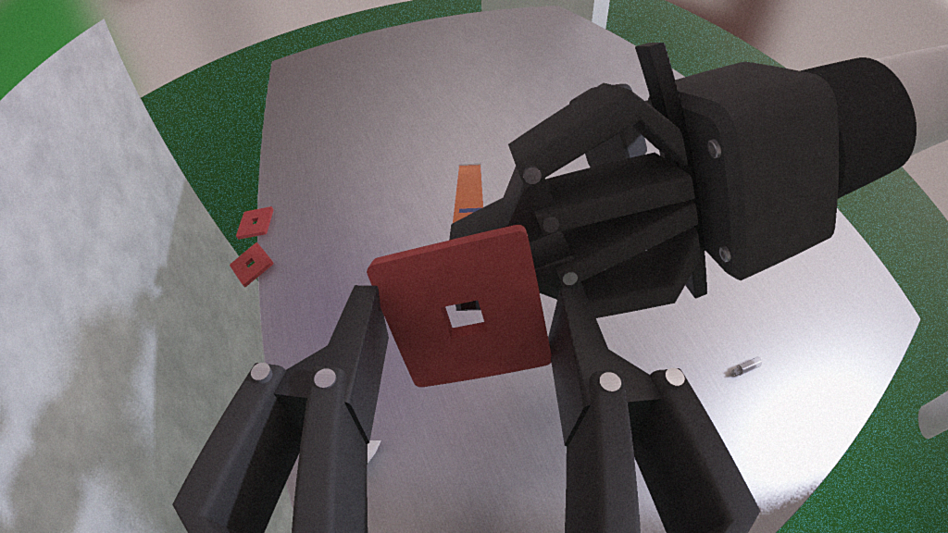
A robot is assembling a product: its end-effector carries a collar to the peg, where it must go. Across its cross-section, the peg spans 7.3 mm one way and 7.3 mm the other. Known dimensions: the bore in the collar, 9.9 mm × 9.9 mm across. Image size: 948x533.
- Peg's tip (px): (468, 303)
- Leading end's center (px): (465, 309)
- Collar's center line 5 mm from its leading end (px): (464, 319)
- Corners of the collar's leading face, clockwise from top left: (369, 258), (524, 222), (550, 353), (418, 377)
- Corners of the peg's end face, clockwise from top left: (460, 297), (475, 297), (476, 309), (461, 309)
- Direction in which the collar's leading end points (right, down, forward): [0.03, -0.43, 0.90]
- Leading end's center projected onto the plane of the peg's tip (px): (465, 303)

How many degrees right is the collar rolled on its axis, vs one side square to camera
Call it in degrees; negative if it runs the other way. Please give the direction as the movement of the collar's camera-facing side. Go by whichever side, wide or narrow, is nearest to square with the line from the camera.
-20

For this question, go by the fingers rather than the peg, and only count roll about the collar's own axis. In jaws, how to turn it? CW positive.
+15°

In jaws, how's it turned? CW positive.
-15°

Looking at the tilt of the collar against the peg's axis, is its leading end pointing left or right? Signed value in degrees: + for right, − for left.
2

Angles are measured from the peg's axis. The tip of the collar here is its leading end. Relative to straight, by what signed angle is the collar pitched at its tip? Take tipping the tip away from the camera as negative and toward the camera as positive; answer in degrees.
-6°

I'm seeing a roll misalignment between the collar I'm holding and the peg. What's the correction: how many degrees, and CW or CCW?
12° CW

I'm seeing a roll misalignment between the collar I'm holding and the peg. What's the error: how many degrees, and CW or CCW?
12° CCW
